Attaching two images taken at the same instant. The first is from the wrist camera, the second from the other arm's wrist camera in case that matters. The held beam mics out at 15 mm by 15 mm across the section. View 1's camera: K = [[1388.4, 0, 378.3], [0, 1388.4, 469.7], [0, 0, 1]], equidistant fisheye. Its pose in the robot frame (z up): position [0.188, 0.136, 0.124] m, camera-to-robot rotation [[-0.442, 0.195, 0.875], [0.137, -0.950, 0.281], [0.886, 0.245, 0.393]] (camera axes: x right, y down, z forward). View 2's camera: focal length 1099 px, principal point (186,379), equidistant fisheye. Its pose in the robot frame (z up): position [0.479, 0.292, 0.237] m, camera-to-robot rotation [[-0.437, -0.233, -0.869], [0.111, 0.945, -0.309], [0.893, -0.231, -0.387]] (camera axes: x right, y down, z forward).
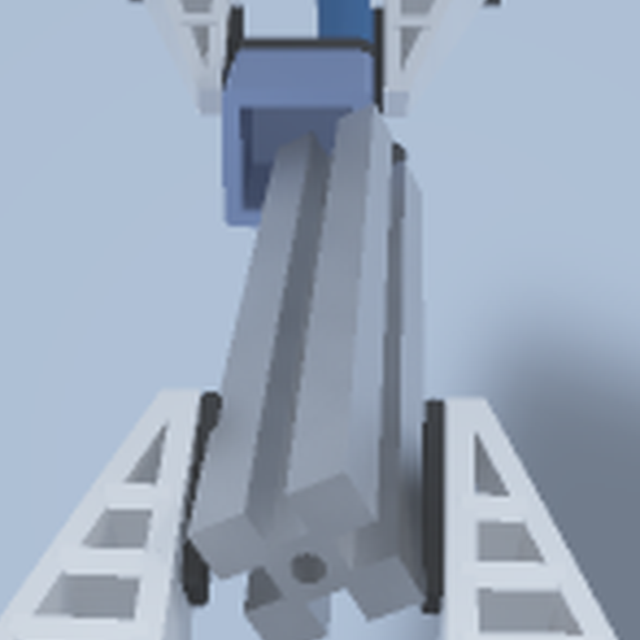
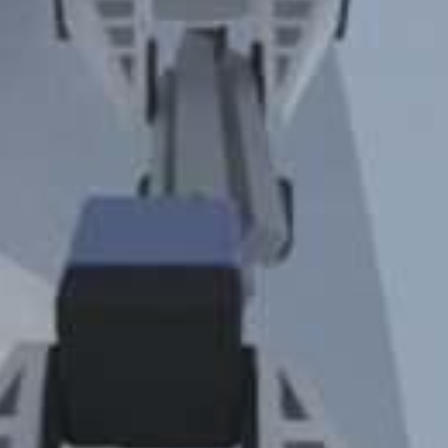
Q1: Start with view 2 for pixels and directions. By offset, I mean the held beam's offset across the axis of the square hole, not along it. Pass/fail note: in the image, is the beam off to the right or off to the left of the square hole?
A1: Off to the right

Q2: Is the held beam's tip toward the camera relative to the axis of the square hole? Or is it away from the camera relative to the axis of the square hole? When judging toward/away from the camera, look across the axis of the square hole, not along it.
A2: toward

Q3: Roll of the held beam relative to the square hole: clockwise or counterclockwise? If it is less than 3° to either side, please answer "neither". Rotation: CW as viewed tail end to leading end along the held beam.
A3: counterclockwise

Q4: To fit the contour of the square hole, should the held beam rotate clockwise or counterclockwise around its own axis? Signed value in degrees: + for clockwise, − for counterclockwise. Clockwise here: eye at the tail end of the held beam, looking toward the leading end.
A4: +27.9

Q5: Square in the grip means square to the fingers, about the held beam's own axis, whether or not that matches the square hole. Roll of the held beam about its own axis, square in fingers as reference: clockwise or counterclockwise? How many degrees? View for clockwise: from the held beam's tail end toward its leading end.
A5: 27.9° counterclockwise

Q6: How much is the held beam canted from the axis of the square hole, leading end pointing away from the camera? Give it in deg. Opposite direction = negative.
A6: +2.0

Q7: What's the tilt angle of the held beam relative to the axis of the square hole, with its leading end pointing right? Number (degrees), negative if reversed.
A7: +1.7

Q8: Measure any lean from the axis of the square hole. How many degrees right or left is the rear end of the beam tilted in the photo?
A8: 1.7° left.
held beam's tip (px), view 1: (350,169)
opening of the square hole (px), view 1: (296,159)
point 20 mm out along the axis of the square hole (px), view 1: (288,211)
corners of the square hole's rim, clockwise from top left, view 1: (239,106), (352,107), (351,211), (241,210)
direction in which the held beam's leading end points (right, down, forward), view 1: [0.02, -0.56, 0.83]
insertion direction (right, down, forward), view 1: [-0.01, -0.53, 0.85]
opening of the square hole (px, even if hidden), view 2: (160,268)
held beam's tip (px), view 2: (216,257)
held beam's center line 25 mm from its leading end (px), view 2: (211,188)
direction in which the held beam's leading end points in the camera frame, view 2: [0.01, 0.54, -0.84]
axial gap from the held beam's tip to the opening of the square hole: 2 mm
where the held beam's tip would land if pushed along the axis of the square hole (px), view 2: (216,264)
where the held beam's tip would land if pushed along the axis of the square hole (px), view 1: (350,164)
